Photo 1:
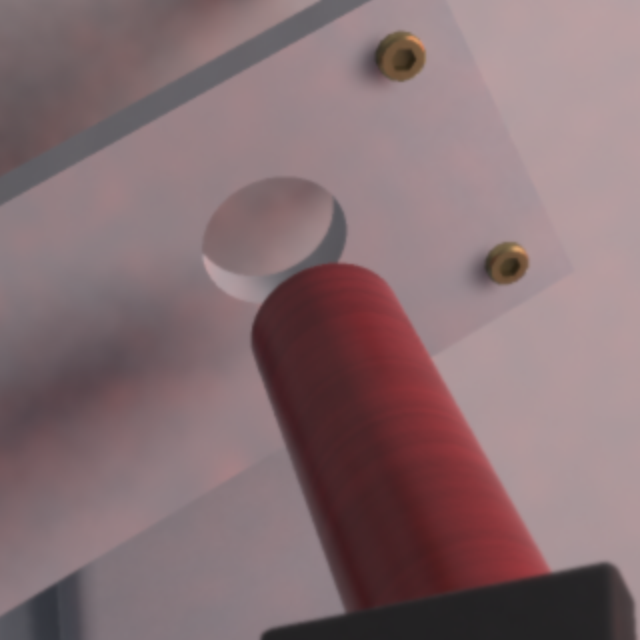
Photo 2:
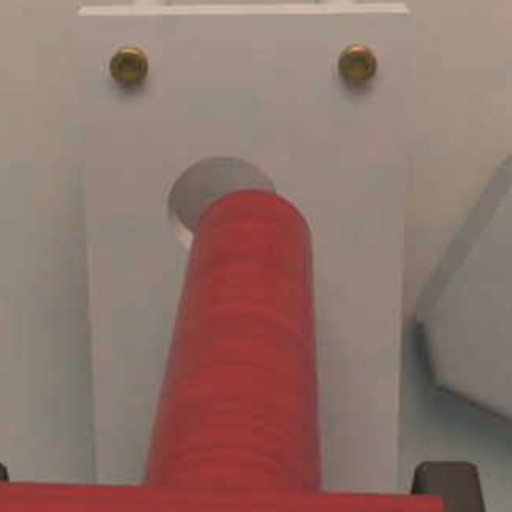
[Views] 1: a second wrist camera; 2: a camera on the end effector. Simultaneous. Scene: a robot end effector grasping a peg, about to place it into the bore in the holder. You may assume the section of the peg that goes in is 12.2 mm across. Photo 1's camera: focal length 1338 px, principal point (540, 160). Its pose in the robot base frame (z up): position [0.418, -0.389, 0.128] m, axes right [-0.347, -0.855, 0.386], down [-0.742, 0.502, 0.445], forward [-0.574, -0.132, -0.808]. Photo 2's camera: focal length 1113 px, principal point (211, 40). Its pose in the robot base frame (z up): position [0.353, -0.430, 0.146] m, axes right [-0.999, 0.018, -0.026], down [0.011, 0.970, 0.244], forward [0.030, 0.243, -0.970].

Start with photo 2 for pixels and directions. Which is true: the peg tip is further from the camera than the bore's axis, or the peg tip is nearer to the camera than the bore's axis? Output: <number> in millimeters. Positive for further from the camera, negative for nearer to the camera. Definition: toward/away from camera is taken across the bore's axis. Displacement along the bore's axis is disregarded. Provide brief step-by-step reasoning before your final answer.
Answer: Photo 2: tip at (252, 245), bore at (223, 209)
Photo 1: tip at (327, 329), bore at (276, 241)
Let g be the gap along the axis, d the offset away from photo 2's camera, and s the offset to the right in photo 2
s ≈ 3.1 mm
In photo 2 it looks 3.5 mm out along the axis: 0.39 g + 0.92 d - 0.03 s = 3.5
In photo 1 it looks 8.2 mm out along the axis: 0.54 g + 0.09 d + 0.84 s = 8.2
Solving: g = 10.5 mm, d = -0.5 mm
Answer: -0.5

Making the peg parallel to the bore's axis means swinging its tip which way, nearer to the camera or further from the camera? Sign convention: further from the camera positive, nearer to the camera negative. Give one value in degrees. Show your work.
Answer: If it were straight, the peg would be seen about 25° from end-on
It's seen about 25° from end-on
Its rear end leans 25 - 25 = 0°
Answer: 0

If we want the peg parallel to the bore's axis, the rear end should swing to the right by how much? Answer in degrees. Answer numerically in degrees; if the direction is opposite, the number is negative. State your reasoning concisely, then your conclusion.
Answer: Tip at (252, 245)
30 mm back along its center line: (238, 412)
If it were straight, that would be at (256, 413)
The difference has a component of 18.2 px to the left
At about 13.26 px/mm, that's 18.2 / 13.26 = 1.4 mm
Its rear end leans asin(1.4 / 30) = 3° that way, so its tip points to the right
Answer: 3
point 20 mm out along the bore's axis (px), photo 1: (338, 376)
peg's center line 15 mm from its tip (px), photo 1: (377, 439)
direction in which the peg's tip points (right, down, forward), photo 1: [-0.37, -0.41, 0.83]
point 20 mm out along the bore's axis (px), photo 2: (220, 292)
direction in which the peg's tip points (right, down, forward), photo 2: [0.07, -0.24, 0.97]
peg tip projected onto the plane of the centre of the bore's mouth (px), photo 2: (251, 205)
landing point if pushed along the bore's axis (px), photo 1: (296, 264)
